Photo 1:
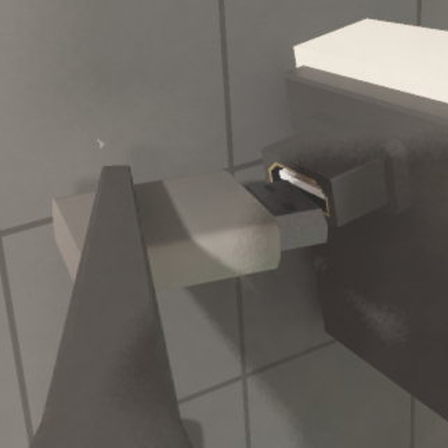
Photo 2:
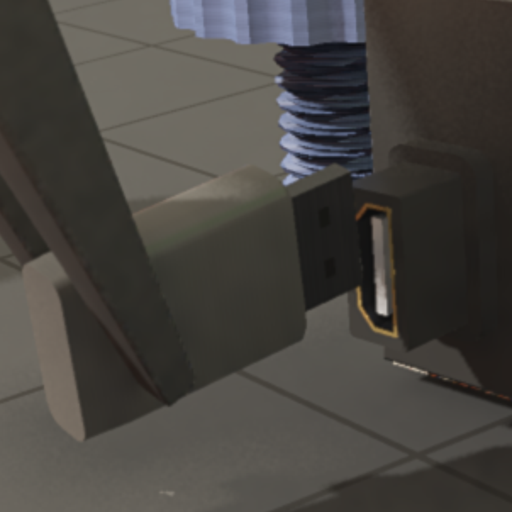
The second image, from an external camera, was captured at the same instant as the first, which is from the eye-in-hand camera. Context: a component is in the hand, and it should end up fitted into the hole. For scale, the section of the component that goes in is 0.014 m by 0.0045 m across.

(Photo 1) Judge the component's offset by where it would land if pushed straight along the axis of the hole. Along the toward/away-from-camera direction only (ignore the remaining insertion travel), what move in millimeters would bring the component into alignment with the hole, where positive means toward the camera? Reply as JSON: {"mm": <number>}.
{"mm": -5.7}
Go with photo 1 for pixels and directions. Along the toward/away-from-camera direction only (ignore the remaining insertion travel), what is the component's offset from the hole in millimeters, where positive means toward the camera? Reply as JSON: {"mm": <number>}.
{"mm": 5.7}
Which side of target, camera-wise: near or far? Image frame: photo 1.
Near.
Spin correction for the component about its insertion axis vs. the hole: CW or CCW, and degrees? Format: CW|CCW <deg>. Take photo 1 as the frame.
CCW 5.7
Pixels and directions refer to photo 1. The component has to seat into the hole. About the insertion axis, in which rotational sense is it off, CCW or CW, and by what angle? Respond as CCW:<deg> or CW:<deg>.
CW:5.7
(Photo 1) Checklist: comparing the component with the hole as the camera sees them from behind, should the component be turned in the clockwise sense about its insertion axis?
No
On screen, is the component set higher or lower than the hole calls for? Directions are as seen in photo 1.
lower
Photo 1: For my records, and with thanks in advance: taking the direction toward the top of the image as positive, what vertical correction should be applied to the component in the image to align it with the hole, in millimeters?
+3.2 mm
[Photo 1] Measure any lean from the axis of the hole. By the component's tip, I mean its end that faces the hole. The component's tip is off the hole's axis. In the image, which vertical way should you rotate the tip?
Up
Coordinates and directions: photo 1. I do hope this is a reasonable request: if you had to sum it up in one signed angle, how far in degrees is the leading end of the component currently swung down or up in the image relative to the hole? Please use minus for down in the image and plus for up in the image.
-13.1°
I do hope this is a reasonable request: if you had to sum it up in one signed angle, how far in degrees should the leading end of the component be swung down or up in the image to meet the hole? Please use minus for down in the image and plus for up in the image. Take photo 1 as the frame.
+13.1°
